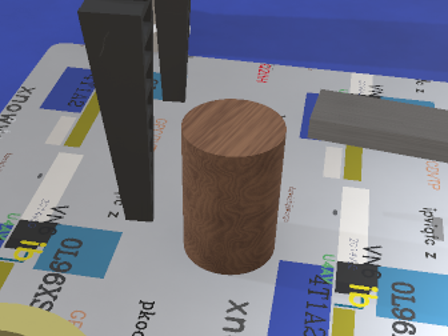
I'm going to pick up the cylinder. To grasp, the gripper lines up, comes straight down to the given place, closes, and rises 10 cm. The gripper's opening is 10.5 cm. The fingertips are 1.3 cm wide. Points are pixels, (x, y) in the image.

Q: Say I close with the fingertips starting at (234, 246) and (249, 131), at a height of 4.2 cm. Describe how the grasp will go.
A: It's held firmly, and lifts cleanly.
